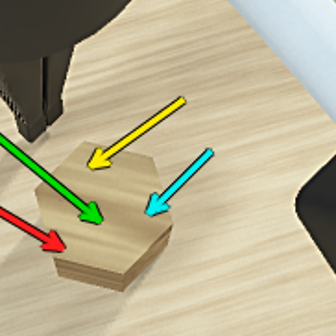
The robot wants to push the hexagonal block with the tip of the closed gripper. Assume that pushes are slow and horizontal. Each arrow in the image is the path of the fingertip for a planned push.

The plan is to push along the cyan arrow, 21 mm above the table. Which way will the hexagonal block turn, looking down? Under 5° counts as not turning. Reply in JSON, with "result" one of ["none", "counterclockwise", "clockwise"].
{"result": "clockwise"}
